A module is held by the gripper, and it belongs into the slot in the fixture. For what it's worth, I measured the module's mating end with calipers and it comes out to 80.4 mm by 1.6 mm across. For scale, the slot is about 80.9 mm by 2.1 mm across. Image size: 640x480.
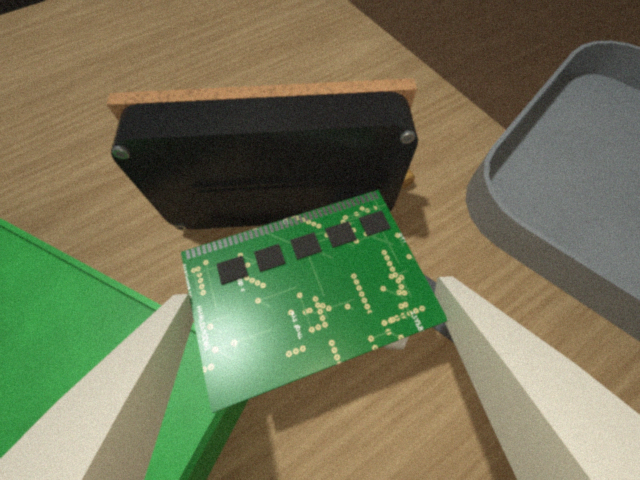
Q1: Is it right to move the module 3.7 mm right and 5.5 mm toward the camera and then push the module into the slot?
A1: Not yet. That move goes the wrong way. Tilt the module's tail end 16° left and 2° away from the camera, pivoting on its leading end. Shift the module 3.7 mm right and 5.5 mm away from the camera. Then push it straight in.
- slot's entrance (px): (292, 186)
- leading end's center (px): (284, 220)
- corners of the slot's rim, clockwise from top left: (200, 189), (381, 179), (380, 182), (202, 192)
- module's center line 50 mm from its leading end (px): (329, 344)
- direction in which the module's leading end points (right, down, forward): [-0.34, -0.84, 0.42]
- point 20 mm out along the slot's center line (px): (293, 226)
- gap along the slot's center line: 20.0 mm
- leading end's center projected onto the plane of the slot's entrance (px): (283, 178)
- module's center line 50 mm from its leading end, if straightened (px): (287, 353)
